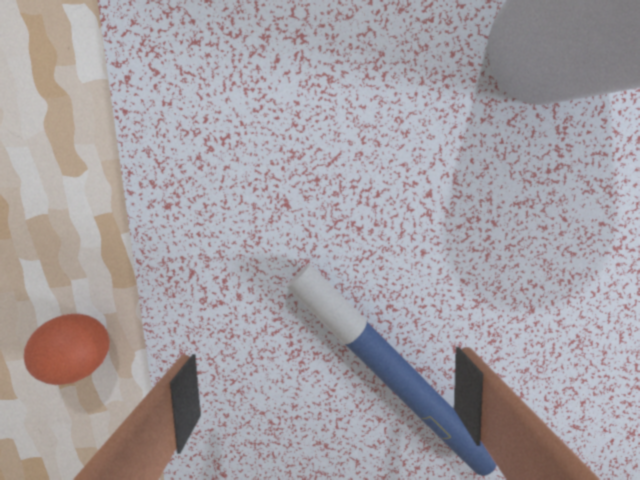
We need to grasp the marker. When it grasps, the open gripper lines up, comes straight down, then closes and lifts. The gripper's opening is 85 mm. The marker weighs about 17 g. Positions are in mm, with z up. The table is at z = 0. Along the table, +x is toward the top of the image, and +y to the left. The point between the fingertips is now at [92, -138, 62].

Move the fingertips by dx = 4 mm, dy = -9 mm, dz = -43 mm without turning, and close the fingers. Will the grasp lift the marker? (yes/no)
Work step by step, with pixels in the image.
Open fingertips: [252, 323] and [436, 318]
Their height above the table: 18 mm
Way in: clear.
Between the pads: nothing. They close 2 mm short of it.
Answer: no
